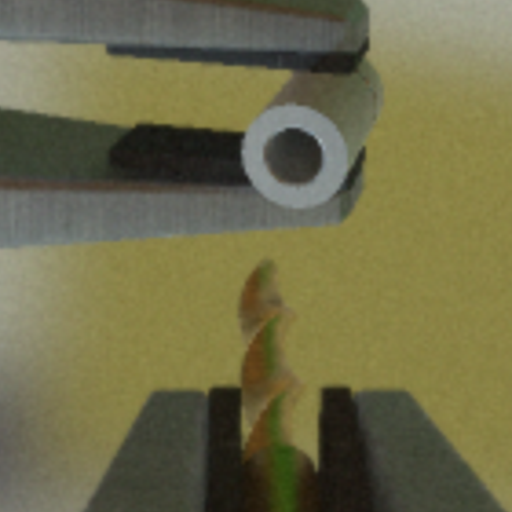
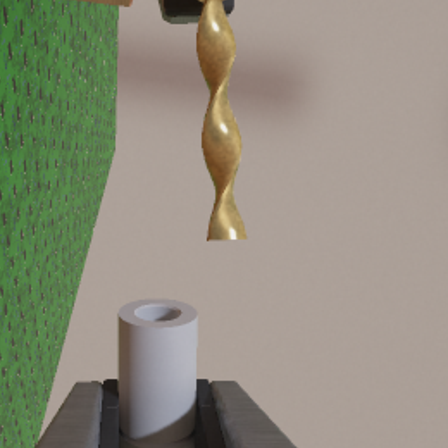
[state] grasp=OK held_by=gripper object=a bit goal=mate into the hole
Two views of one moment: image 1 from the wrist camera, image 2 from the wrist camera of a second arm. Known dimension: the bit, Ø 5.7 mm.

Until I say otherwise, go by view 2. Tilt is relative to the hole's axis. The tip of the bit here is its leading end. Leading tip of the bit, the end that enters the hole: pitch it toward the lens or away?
Away
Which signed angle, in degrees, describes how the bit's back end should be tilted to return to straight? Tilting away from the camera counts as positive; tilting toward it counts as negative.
-15°
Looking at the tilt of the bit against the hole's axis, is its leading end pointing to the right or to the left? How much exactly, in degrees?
Right, 4°
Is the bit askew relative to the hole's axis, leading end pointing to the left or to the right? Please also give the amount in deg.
Right, 4°
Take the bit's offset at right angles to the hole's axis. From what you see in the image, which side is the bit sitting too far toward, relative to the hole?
The right
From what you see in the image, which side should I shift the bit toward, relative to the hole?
The left
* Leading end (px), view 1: (266, 284)
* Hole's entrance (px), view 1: (294, 156)
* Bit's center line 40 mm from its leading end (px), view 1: (281, 510)
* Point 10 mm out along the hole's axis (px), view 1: (271, 190)
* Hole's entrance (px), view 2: (157, 312)
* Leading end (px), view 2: (227, 239)
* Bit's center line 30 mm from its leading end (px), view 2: (215, 33)
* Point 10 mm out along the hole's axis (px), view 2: (158, 245)
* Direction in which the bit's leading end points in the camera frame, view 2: [0.05, 0.99, -0.09]
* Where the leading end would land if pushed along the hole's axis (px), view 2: (225, 312)
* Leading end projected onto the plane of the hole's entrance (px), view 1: (291, 242)
